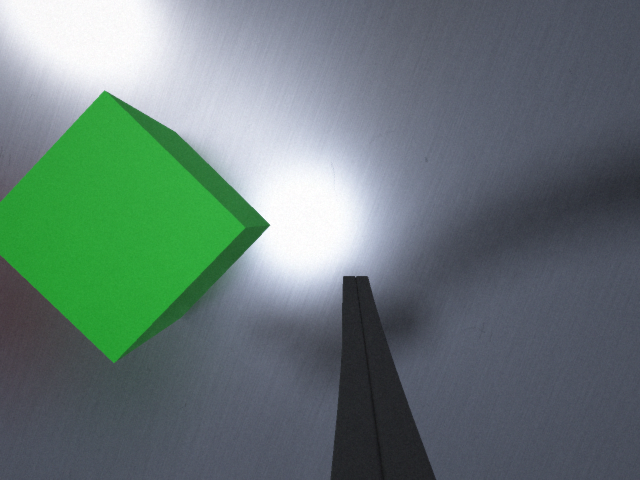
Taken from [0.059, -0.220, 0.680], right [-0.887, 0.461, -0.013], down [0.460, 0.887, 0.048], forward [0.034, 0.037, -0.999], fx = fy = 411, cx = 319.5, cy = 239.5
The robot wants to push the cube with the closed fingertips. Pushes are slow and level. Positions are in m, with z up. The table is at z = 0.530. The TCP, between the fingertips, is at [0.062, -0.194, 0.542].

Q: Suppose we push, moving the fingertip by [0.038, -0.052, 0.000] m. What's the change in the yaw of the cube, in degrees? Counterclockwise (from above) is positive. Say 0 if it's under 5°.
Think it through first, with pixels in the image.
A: The push goes from [354, 294] to [183, 208].
In the image, it goes mostly left.
The center of mass is at [150, 227]. Projected to the push's height, it's at [165, 226].
The push's line passes above the center of mass.
Pushing left, above the center of mass, turns it counterclockwise.
Answer: 32

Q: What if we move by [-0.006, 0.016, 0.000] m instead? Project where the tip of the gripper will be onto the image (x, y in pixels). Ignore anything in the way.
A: [390, 328]

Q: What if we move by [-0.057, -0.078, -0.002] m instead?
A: [397, 7]

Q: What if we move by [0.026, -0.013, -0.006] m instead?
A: [271, 291]

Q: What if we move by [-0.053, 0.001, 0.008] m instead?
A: [506, 223]

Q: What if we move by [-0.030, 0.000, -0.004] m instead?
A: [431, 252]
